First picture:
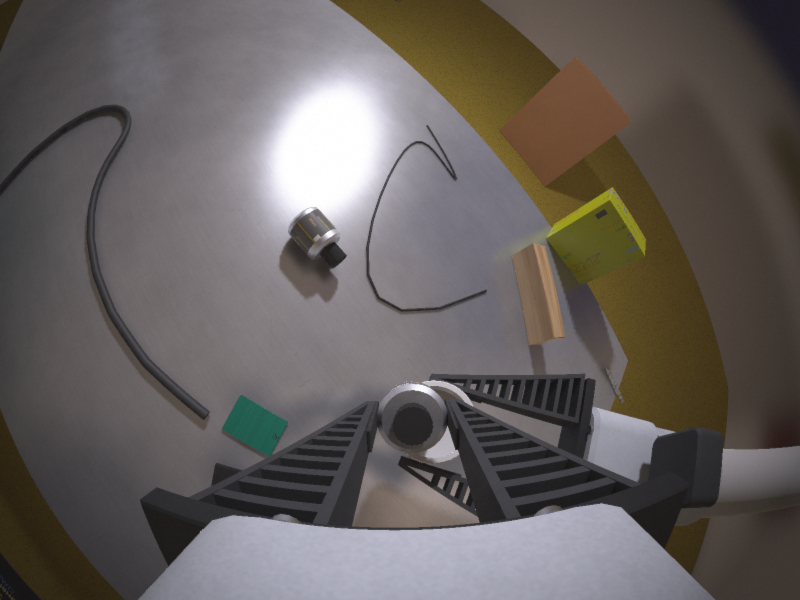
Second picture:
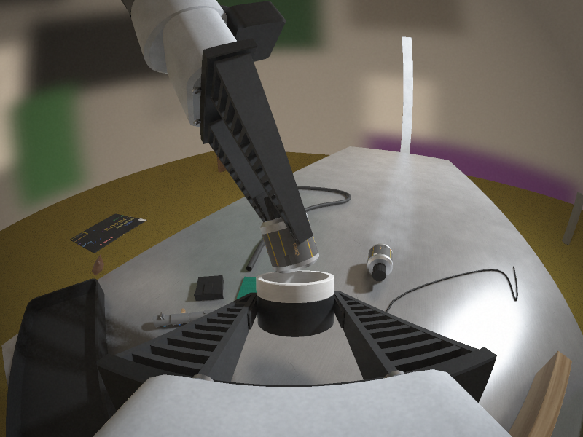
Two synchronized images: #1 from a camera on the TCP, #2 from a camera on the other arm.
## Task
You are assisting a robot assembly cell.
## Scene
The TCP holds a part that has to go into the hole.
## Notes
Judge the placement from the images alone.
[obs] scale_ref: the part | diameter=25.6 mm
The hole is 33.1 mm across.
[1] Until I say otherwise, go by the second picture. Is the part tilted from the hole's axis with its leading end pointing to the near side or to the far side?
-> Far side
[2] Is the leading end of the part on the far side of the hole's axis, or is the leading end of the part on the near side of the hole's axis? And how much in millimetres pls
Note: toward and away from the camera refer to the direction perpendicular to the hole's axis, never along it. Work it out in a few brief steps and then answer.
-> Leading end at (297, 265), hole at (295, 276)
Gap along the axis ≈ 3.9 mm
Pushed straight in, it lands at (297, 272)
Its miss has a component of 3.6 px to the far side
Scale that way ≈ 0.33 px/mm
Offset = 3.6 / 0.33 = 10.9 mm
Answer: Far side, 10.9 mm
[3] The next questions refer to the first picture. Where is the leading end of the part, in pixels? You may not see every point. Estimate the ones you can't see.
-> (411, 409)
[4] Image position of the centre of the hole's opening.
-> (434, 421)
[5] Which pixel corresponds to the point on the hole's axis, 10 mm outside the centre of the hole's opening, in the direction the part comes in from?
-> (435, 418)
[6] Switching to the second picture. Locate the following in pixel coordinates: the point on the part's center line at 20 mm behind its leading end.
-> (286, 230)
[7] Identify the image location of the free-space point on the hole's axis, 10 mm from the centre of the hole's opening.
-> (295, 256)
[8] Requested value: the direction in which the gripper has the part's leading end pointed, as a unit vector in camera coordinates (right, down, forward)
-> [0.29, 0.96, 0.03]
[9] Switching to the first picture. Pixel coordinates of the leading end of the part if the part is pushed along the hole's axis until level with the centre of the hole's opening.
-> (411, 411)
